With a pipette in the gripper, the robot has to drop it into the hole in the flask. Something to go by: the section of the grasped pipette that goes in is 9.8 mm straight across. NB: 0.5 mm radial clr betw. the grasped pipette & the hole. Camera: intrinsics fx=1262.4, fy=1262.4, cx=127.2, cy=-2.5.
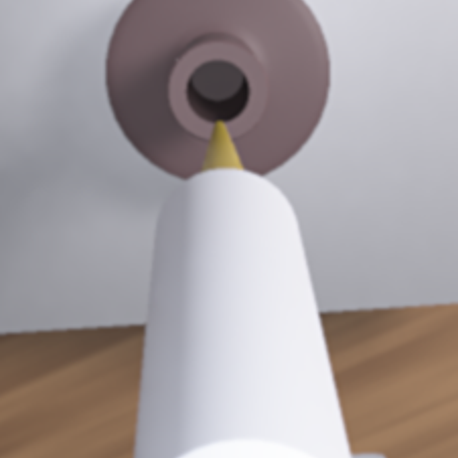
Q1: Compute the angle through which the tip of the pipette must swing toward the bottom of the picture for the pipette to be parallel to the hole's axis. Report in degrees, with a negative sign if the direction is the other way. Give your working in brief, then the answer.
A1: Tip at (219, 127)
50 mm back along its center line: (226, 239)
If it were straight, that would be at (221, 170)
The difference has a component of 69.6 px toward the bottom of the picture
At about 8.36 px/mm, that's 69.6 / 8.36 = 8.3 mm
Its back end leans asin(8.3 / 50) = 10° that way, so its tip points toward the top of the picture
=> +10
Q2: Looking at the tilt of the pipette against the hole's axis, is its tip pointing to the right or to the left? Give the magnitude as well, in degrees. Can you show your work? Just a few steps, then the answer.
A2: Tip at (219, 127)
50 mm back along its center line: (226, 239)
If it were straight, that would be at (221, 170)
The difference has a component of 5.6 px to the right
At about 8.38 px/mm, that's 5.6 / 8.38 = 0.7 mm
Its back end leans asin(0.7 / 50) = 1° that way, so its tip points to the left
=> left, 1°
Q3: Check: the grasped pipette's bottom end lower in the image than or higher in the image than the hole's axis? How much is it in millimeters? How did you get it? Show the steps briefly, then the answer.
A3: Tip at (219, 127), hole at (217, 91)
Gap along the axis ≈ 9.2 mm
Pushed straight in, it lands at (219, 121)
Its miss has a component of 30.3 px toward the bottom of the picture
Scale that way ≈ 6.02 px/mm
Offset = 30.3 / 6.02 = 5.0 mm
=> lower, 5.0 mm
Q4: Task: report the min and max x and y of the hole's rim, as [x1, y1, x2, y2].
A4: [185, 59, 250, 123]
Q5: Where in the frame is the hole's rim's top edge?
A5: (217, 59)
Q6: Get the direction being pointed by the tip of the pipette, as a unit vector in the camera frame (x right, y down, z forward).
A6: [0.05, -0.17, 0.98]
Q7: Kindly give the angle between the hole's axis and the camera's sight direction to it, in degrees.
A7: 4°
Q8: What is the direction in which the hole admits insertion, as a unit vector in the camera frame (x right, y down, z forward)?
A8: [0.07, 0.00, 1.00]
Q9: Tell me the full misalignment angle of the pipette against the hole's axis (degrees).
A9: 10°
